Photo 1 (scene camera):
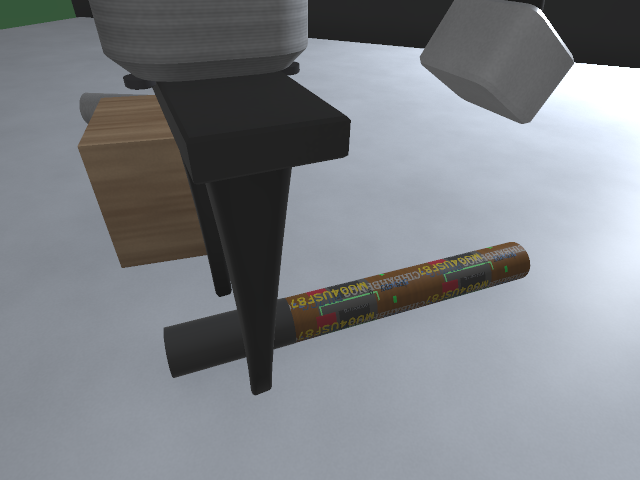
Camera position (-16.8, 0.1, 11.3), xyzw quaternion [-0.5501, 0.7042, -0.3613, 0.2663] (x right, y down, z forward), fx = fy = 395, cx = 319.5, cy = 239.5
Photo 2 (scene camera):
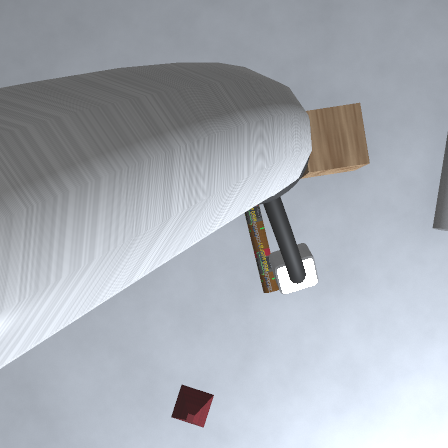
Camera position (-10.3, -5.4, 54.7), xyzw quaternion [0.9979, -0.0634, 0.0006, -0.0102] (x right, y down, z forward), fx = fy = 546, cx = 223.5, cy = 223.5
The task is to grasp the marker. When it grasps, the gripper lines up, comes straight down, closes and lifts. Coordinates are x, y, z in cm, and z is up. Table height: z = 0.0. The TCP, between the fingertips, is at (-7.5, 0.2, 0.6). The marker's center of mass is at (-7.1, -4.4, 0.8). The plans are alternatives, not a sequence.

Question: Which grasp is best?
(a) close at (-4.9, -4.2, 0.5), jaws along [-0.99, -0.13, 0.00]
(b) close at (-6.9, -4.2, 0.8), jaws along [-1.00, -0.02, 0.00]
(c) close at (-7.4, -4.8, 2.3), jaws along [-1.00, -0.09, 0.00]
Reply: (b)

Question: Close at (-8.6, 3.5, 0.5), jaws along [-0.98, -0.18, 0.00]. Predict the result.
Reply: The fingers miss it, and close on air.

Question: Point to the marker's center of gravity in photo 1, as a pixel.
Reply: (365, 300)

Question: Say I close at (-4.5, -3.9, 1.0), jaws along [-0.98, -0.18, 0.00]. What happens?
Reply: A finger hits the marker on the way in.

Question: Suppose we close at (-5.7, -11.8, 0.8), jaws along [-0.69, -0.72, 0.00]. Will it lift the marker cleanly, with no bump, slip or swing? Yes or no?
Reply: No

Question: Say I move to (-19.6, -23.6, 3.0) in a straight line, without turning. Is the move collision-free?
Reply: No.

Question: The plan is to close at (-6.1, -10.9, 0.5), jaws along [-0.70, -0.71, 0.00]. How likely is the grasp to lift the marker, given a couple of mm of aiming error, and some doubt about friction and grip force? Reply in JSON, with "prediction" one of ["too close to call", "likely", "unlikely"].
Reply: {"prediction": "too close to call"}
